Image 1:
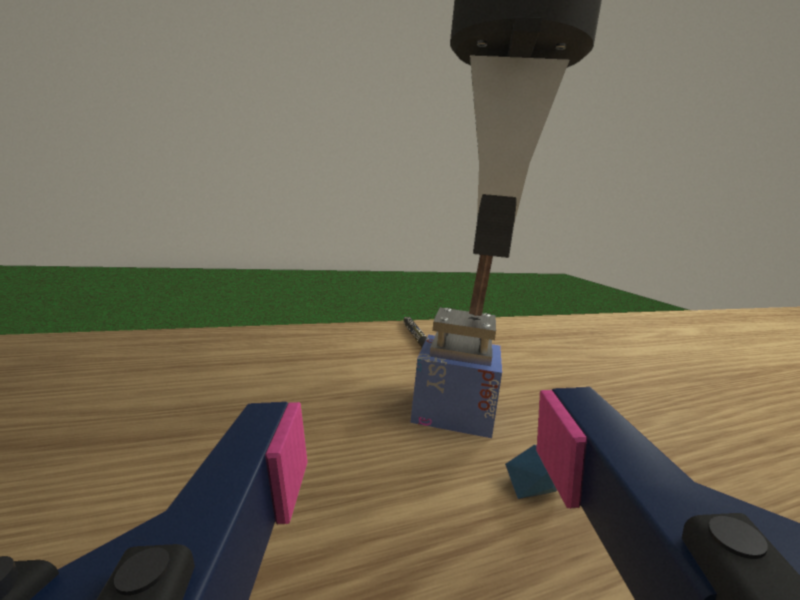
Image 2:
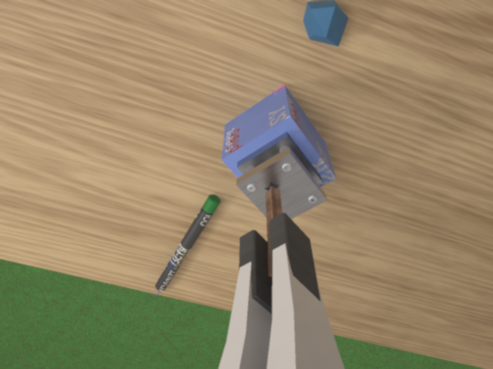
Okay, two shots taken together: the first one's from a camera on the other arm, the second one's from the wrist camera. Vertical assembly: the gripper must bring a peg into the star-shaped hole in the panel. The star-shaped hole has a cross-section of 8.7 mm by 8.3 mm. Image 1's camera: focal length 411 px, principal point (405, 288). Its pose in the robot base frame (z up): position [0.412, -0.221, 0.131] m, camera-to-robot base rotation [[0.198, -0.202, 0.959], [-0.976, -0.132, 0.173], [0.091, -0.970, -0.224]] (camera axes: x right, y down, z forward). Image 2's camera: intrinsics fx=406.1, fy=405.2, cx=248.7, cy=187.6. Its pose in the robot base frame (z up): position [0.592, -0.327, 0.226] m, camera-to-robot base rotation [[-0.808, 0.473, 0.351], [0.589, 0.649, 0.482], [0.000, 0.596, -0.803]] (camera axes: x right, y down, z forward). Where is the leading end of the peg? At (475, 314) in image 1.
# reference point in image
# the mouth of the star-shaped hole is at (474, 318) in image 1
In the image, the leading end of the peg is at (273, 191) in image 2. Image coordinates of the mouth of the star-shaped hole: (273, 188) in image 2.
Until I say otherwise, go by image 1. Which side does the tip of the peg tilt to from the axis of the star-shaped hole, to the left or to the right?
left

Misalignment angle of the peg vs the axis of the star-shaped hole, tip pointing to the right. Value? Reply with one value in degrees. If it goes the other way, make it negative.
-3
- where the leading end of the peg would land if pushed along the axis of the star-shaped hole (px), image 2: (273, 188)
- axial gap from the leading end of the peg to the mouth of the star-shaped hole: 2.4 mm
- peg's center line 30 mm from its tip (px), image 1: (484, 266)
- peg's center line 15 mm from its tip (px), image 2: (274, 209)
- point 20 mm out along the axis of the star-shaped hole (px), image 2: (275, 214)
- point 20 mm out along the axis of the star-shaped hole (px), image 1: (478, 286)

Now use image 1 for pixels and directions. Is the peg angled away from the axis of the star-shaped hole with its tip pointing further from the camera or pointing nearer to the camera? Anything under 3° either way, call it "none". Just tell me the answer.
none
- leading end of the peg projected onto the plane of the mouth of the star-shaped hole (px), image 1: (474, 318)
